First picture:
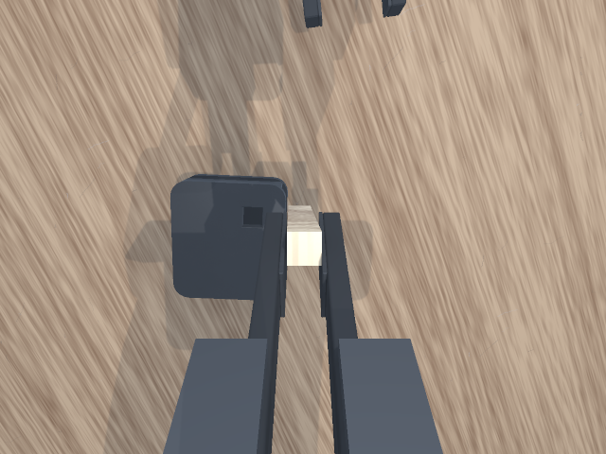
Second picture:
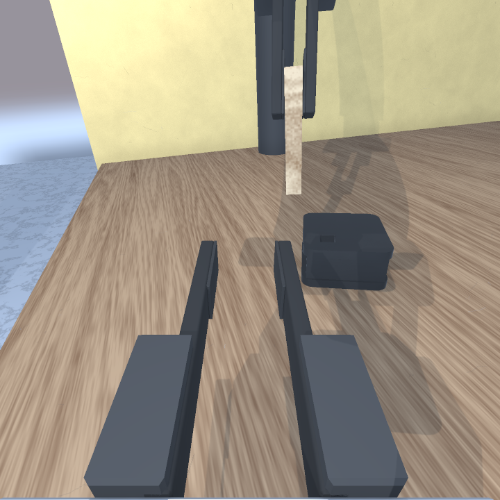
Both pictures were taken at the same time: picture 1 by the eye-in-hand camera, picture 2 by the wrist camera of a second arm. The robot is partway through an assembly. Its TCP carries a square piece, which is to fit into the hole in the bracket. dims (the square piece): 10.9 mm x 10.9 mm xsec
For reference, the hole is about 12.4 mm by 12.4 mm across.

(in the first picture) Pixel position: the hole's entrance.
(252, 217)
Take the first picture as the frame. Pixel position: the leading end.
(299, 216)
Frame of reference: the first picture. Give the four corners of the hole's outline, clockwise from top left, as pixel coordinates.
(242, 207), (262, 207), (262, 227), (241, 226)
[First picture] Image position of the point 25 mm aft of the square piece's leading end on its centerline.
(300, 223)
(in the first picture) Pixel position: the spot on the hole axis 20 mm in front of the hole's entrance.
(247, 225)
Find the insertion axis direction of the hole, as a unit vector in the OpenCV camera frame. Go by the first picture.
[0.00, -0.24, 0.97]
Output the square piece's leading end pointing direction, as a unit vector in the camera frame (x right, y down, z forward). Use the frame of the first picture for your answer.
[-0.03, -0.15, 0.99]
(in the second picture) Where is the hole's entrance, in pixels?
(327, 238)
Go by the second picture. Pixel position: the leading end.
(293, 191)
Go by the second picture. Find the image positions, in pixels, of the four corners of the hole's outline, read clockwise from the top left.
(319, 234), (334, 235), (335, 242), (320, 241)
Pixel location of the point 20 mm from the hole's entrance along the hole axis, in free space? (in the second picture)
(329, 216)
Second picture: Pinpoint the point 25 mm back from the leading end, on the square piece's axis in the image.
(293, 158)
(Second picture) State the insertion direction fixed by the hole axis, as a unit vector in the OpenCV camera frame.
[0.05, 0.87, 0.50]
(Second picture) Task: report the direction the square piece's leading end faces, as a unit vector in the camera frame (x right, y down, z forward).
[0.09, 0.82, 0.57]
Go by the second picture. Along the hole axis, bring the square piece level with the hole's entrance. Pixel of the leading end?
(292, 243)
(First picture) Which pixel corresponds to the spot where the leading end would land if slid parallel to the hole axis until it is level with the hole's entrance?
(300, 200)
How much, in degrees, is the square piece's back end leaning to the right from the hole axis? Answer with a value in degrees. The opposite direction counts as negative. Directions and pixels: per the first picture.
2
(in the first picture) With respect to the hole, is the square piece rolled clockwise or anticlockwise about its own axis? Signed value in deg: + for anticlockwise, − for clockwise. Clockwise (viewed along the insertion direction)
2
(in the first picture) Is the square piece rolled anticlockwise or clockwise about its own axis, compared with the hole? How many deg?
2° anticlockwise
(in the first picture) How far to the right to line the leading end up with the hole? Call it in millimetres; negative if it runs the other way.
-29.0
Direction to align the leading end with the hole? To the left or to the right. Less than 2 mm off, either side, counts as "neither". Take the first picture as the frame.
left
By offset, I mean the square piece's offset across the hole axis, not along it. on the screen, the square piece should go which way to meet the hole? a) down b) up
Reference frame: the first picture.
a
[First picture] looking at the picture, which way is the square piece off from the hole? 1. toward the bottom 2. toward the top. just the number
2
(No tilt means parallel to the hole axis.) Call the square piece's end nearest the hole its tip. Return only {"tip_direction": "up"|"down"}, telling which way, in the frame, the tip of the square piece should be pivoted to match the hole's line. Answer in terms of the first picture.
{"tip_direction": "up"}
